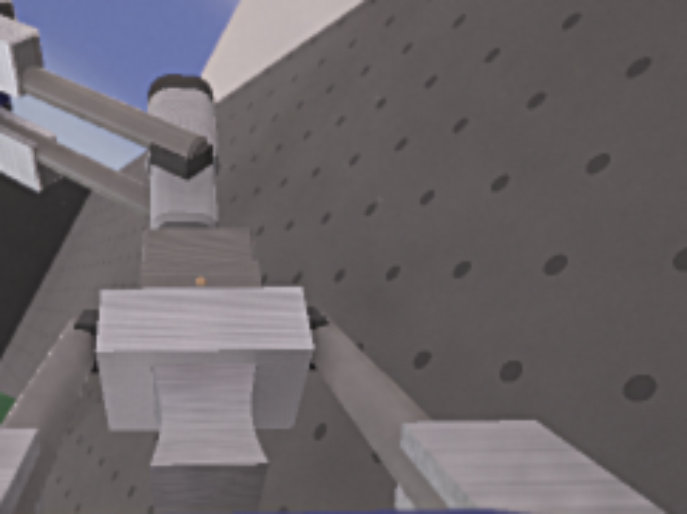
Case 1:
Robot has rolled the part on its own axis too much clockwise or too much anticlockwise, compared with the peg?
anticlockwise
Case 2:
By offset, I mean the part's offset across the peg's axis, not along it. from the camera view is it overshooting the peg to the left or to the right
to the right
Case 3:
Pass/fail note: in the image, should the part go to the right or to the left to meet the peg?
To the left
